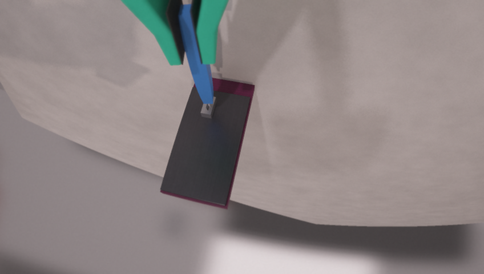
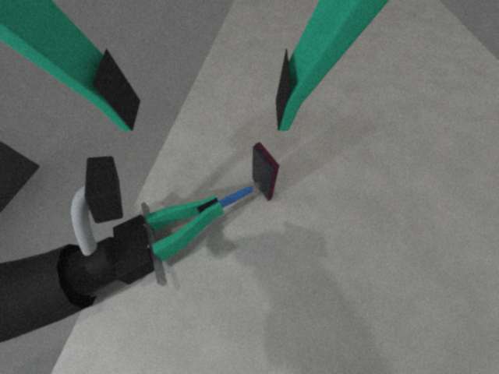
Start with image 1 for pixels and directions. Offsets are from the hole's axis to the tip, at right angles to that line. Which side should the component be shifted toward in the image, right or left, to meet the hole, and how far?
Left, 1.2 mm
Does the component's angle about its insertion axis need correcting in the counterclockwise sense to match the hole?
No.
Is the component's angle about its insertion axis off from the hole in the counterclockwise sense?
Yes.
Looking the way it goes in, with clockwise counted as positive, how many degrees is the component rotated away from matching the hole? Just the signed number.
-12.0
